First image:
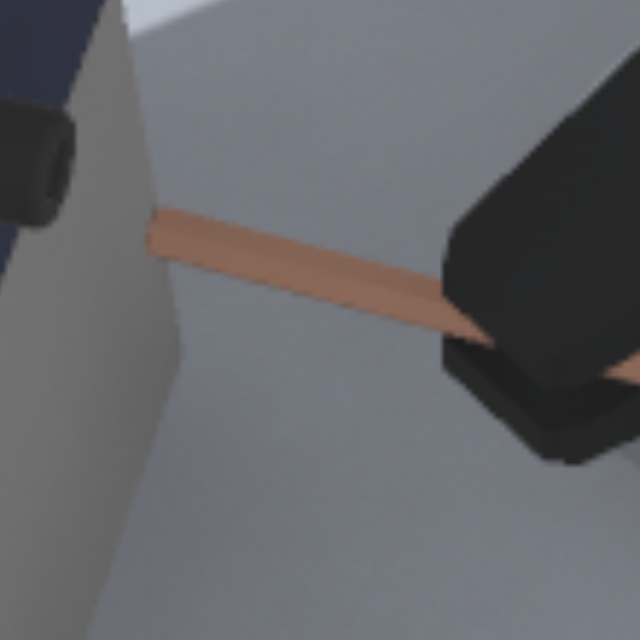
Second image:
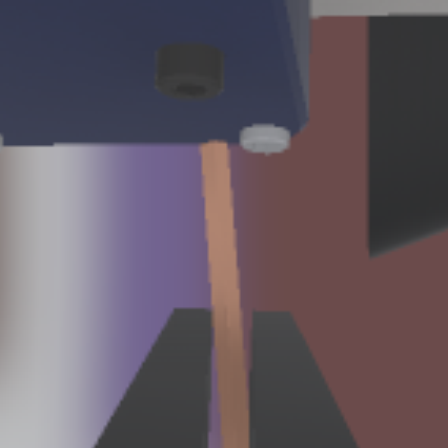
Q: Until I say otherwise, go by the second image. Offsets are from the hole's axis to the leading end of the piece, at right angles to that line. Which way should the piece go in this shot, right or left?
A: It should go left.
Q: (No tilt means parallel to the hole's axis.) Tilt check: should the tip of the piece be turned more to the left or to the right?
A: right
